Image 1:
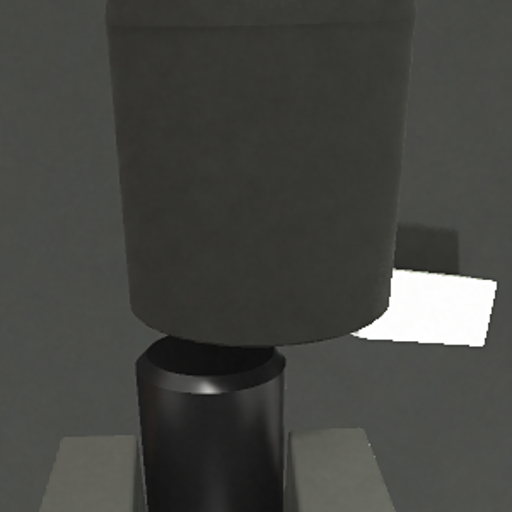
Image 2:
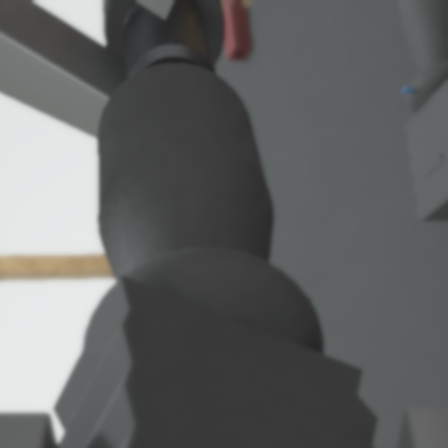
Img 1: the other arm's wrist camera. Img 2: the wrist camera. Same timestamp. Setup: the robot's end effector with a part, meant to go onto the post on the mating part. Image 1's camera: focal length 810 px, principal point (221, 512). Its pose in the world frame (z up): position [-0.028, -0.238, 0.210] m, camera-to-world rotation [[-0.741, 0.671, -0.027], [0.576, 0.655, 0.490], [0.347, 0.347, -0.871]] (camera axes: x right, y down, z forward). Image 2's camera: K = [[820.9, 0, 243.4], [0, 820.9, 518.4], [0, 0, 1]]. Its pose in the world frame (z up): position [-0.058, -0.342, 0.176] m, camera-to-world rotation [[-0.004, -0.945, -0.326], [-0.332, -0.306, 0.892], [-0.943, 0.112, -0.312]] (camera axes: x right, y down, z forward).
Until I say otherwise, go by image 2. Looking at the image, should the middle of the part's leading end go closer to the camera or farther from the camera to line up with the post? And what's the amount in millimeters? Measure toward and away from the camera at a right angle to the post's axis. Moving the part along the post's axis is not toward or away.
Closer, 5 mm
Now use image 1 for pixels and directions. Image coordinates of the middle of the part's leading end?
(259, 300)
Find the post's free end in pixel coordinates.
(210, 350)
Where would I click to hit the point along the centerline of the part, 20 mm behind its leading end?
(259, 43)
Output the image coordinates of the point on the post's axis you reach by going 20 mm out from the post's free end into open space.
(202, 102)
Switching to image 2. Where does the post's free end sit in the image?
(174, 97)
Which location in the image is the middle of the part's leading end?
(176, 144)
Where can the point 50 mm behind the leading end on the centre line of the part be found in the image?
(205, 368)
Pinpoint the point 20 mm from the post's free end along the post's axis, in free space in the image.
(183, 167)
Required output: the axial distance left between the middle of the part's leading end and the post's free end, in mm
4 mm
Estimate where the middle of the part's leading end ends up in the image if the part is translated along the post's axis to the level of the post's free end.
(174, 132)
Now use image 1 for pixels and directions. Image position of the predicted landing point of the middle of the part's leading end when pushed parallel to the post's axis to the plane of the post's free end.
(258, 340)
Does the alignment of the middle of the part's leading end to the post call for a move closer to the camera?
Yes
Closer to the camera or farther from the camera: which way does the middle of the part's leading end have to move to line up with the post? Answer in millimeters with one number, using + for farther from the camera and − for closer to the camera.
-2
